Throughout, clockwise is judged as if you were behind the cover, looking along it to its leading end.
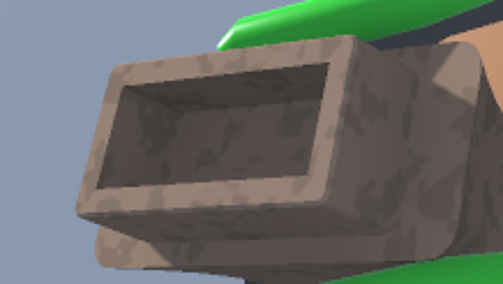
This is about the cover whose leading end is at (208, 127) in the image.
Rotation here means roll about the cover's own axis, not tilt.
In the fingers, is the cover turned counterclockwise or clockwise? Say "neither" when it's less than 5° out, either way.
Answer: Counterclockwise
